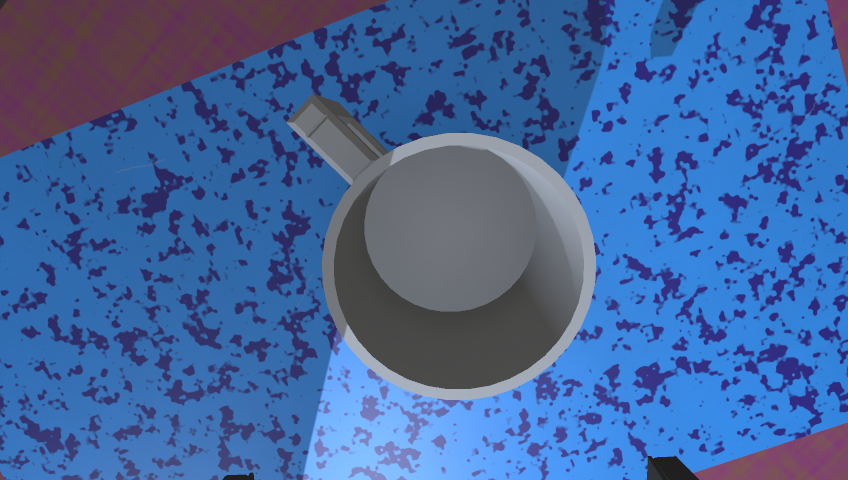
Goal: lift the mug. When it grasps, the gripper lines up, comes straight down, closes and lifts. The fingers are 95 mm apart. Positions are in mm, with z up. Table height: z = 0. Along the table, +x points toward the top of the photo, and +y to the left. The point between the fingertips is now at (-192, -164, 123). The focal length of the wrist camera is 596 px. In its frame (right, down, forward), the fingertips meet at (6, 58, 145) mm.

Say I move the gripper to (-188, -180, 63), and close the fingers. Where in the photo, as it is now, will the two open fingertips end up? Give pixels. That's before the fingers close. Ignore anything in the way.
(350, 374) and (631, 362)

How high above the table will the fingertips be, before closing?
63 mm

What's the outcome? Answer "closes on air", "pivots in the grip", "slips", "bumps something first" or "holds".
slips

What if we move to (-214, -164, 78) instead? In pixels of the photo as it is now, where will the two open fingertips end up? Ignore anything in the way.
(299, 467) and (592, 454)
